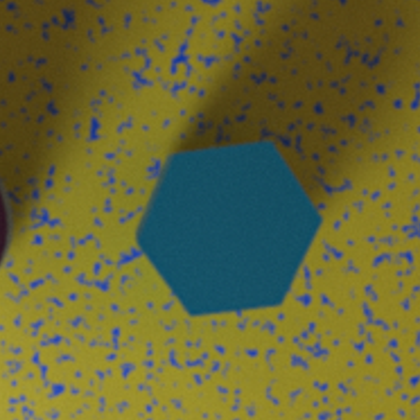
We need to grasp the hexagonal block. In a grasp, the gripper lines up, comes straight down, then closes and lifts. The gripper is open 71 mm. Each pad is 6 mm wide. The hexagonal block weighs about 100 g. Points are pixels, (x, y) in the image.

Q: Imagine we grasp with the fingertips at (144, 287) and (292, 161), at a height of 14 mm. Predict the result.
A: It's held firmly, and lifts cleanly.
